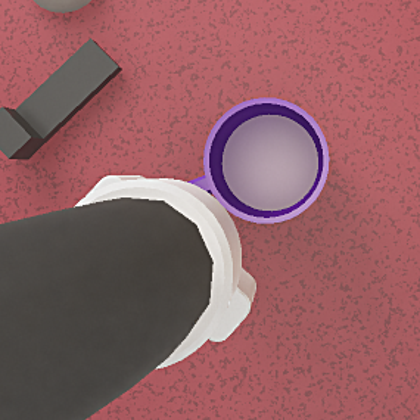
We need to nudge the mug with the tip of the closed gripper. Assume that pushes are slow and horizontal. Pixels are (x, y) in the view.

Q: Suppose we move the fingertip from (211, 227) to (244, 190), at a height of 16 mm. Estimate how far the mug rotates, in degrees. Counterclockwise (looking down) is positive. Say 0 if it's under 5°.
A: 0
